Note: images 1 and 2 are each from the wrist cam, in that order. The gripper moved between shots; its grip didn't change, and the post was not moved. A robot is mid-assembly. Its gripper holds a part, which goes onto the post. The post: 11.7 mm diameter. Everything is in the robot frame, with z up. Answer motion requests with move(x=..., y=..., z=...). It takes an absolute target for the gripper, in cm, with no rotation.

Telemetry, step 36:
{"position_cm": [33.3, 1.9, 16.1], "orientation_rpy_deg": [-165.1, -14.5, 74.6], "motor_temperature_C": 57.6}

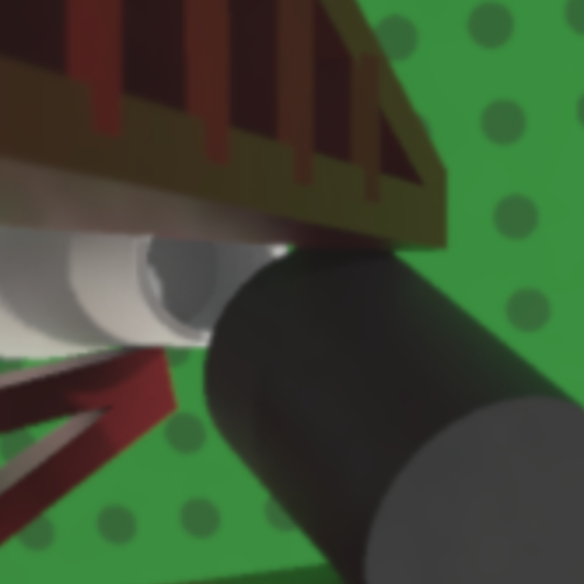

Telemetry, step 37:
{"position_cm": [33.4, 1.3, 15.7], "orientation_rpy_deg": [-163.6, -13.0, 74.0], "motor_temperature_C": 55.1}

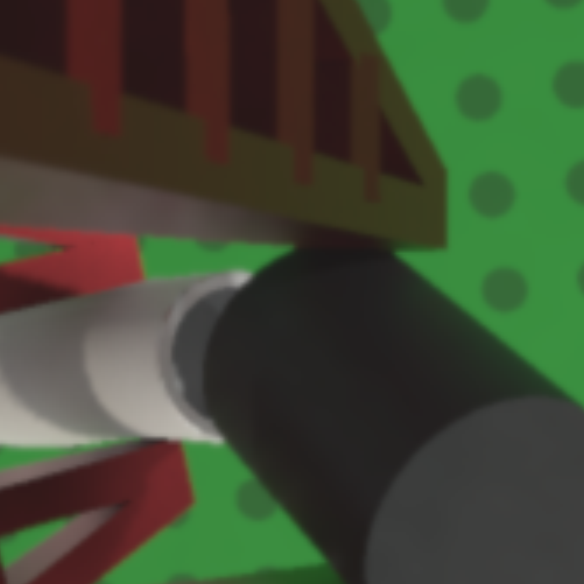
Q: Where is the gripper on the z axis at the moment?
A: 15.7
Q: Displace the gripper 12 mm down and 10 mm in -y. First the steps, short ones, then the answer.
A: Now at [33.4, 1.3, 15.7]
Move by [0.0, -1.0, -1.2]
x: 33.4 + 0.0 = 33.4
y: 1.3 - 1.0 = 0.3
z: 15.7 - 1.2 = 14.5
Answer: move(x=33.4, y=0.3, z=14.5)
